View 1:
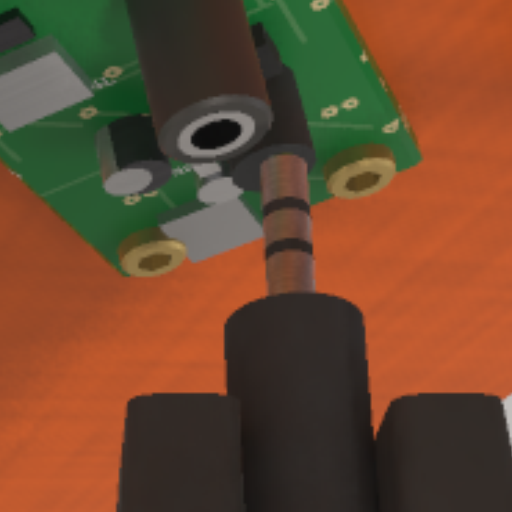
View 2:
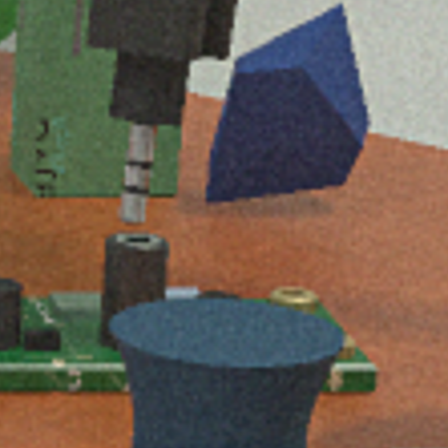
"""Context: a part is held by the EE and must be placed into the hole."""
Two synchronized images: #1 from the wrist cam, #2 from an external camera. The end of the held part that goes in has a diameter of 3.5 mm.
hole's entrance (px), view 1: [216, 134]
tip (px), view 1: [282, 161]
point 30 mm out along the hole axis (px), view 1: [306, 498]
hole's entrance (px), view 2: [137, 239]
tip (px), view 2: [131, 223]
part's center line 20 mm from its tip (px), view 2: [151, 76]
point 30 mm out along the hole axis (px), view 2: [151, 23]
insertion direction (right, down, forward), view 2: [-0.04, 0.94, 0.33]
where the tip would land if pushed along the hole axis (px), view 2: [129, 246]
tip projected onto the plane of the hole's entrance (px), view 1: [273, 125]
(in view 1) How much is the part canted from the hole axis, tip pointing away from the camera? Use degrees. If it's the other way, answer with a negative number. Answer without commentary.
4.2
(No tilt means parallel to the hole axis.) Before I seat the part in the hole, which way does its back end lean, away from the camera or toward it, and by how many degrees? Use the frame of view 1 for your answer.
Toward the camera, by 4.2 degrees.
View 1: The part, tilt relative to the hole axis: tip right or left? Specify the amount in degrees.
right, 9.2°
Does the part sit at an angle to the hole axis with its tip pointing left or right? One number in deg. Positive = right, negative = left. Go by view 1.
9.2
